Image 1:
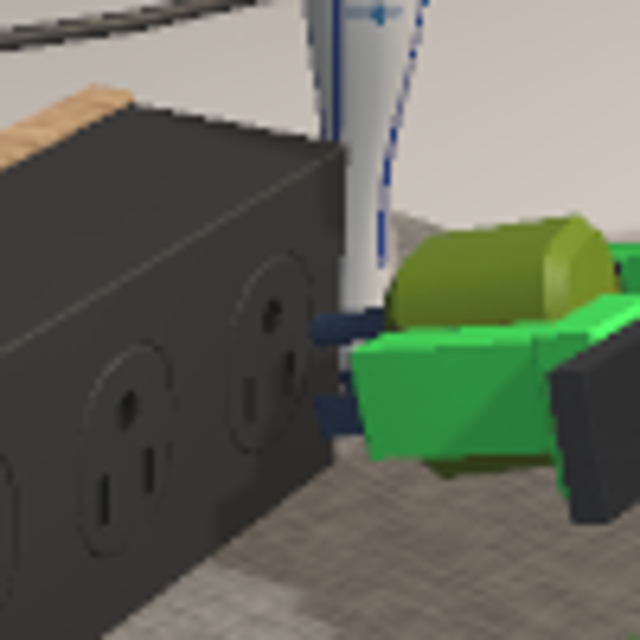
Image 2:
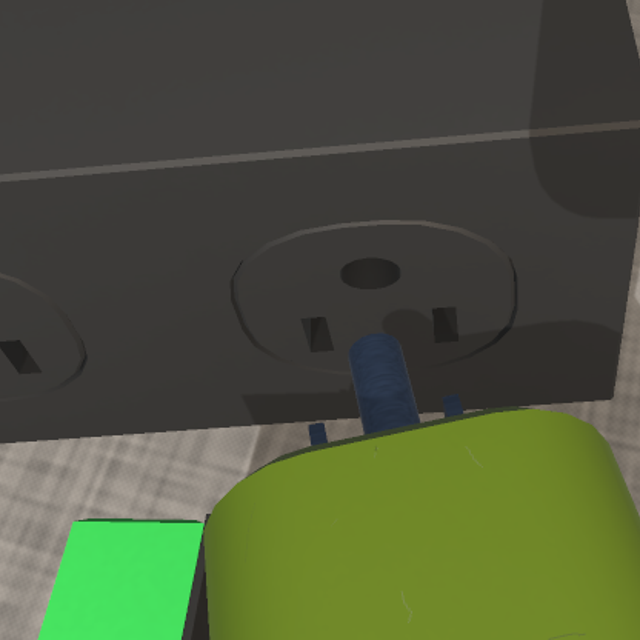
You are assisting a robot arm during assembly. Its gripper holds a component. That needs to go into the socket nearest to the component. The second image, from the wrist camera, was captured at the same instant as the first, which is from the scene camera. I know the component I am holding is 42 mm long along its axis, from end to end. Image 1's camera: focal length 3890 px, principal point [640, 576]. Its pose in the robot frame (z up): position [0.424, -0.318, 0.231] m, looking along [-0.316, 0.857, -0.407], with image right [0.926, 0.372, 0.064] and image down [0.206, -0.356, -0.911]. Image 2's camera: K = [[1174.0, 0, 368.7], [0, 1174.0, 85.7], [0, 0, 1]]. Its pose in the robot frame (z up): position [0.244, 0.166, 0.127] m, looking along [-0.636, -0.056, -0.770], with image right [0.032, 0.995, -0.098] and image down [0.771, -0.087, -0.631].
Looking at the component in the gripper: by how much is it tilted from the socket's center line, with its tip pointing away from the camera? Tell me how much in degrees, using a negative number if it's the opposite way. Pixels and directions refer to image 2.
16

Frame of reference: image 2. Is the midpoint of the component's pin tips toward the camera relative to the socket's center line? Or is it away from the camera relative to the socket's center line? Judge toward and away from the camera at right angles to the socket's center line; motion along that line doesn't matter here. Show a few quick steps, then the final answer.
Image 2: tip at [380, 392], socket at [376, 305]
Image 1: tip at [323, 370], socket at [270, 354]
Let g be the gap along the axis, d the offset away from image 2's camera, and s the offset to the right in image 2
s ≈ 0.0 mm
In image 2 it looks 7.9 mm out along the axis: 0.88 g + 0.48 d = 7.9
In image 1 it looks 0.8 mm across the axis (down is positive): 0.95 d - 0.33 s = 0.8
Solving: g = 8.5 mm, d = 0.8 mm
Answer: Away

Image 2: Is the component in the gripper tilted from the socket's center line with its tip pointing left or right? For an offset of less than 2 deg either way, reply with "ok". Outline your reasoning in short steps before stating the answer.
Tip at [380, 392]
20 mm back along its center line: [425, 588]
If it were straight, that would be at [389, 623]
The difference has a component of 36.5 px right
At about 12.58 px/mm, that's 36.5 / 12.58 = 2.9 mm
Its back end leans asin(2.9 / 20) = 8° that way, so its tip points left
Answer: Left

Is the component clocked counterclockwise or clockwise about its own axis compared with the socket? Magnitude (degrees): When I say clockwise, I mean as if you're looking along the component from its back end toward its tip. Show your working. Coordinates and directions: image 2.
Across its tip, its midline runs from [304, 408] to [455, 376]
Matched to the socket, that would run from [304, 409] to [455, 375]
So it's rolled about 1° clockwise
Answer: Clockwise, 1 deg
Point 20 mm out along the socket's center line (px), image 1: [395, 380]
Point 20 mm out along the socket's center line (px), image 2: [384, 513]
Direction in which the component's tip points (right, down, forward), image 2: [-0.17, -0.55, 0.82]
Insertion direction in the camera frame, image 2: [-0.03, -0.77, 0.64]
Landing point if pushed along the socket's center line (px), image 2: [377, 309]
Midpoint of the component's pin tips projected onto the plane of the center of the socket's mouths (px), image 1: [270, 359]

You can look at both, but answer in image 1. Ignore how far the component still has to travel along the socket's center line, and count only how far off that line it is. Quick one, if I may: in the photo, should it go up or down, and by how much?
Up, 0.8 mm

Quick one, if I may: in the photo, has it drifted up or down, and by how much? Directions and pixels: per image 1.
Down, 0.8 mm
